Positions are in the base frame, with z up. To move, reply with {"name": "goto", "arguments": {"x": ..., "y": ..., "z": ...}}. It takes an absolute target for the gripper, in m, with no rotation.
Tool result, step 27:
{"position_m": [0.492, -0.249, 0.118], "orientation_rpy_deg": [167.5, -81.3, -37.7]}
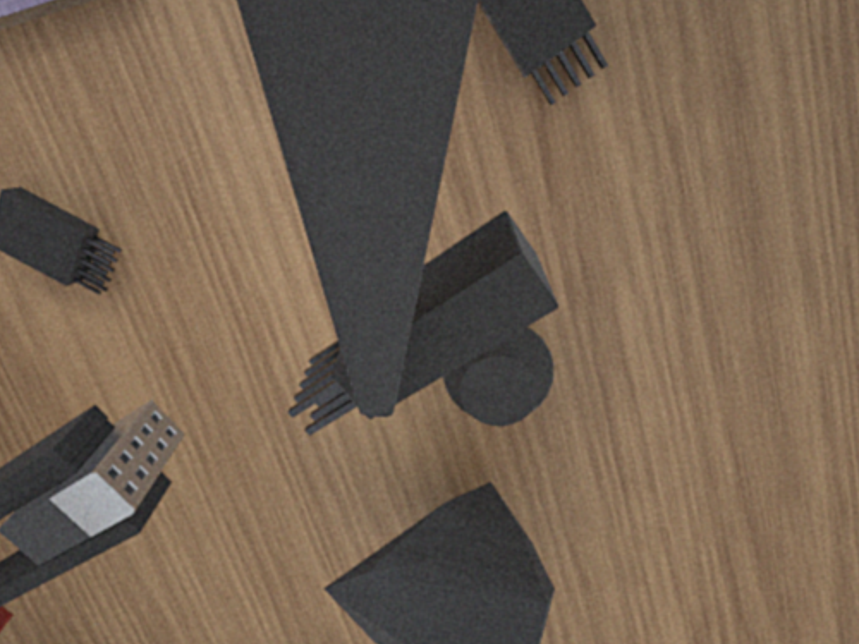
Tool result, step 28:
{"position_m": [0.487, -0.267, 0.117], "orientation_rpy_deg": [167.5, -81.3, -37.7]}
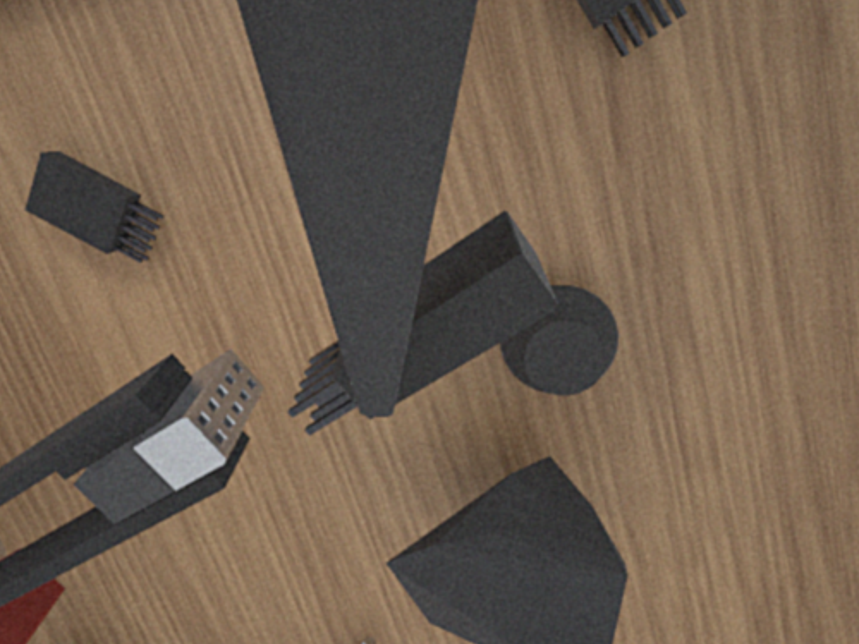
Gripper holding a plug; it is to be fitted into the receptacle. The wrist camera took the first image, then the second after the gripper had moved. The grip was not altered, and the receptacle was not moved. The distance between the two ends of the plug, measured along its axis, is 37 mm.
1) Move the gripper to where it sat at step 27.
{"name": "goto", "arguments": {"x": 0.492, "y": -0.249, "z": 0.118}}
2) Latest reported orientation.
[167.5, -81.3, -37.7]
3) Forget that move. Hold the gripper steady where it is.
{"name": "goto", "arguments": {"x": 0.487, "y": -0.267, "z": 0.117}}
